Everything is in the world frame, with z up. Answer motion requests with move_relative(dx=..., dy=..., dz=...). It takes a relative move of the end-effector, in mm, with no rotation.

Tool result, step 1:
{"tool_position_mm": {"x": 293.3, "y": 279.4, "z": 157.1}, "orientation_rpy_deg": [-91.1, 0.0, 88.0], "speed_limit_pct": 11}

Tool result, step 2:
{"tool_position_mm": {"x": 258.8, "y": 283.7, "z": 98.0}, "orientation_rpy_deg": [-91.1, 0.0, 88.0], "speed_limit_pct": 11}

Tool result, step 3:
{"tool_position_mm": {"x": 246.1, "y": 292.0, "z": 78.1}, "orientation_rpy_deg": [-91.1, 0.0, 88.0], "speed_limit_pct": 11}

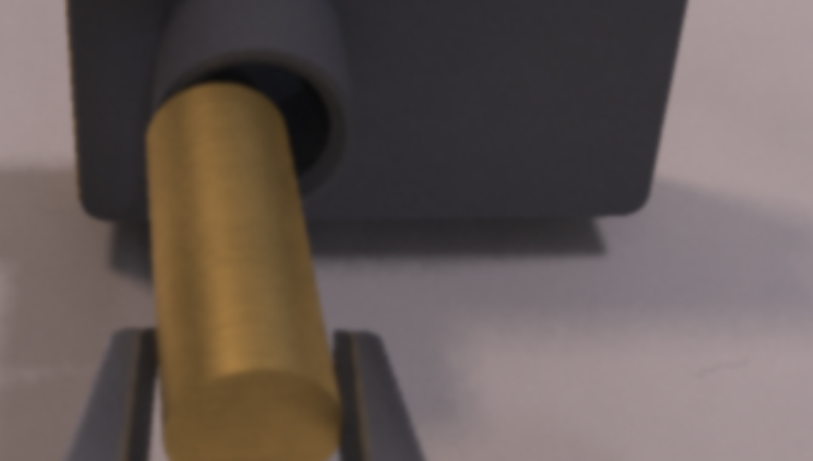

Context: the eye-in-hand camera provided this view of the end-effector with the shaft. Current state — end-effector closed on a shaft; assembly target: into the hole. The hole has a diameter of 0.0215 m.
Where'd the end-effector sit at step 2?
{"x": 258.8, "y": 283.7, "z": 98.0}
